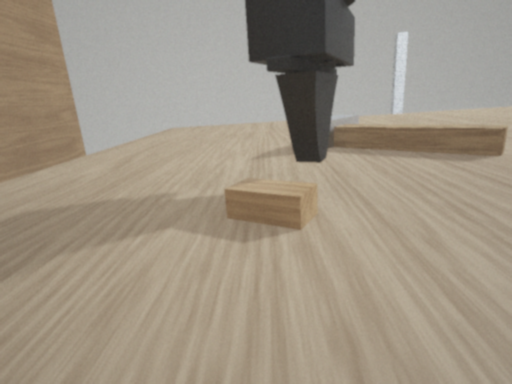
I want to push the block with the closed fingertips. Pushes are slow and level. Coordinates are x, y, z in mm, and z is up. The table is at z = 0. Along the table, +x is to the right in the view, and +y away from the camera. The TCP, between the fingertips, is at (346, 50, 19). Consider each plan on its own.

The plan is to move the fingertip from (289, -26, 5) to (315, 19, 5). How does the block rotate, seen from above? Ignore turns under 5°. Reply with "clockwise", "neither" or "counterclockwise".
clockwise

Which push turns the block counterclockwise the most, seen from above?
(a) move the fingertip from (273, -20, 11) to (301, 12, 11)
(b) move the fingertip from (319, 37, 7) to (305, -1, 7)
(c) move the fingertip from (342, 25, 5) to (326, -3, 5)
(b)

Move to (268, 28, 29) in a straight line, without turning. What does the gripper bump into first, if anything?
Nothing

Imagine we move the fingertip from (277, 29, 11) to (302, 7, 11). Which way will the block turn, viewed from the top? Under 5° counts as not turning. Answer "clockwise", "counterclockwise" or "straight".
counterclockwise

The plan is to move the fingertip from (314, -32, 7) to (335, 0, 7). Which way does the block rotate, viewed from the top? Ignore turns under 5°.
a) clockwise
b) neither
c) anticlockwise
c

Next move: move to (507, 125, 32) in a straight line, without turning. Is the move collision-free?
Yes.

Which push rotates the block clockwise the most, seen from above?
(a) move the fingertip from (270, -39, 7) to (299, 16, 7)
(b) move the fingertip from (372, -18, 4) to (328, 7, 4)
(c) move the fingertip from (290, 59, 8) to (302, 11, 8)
(a)
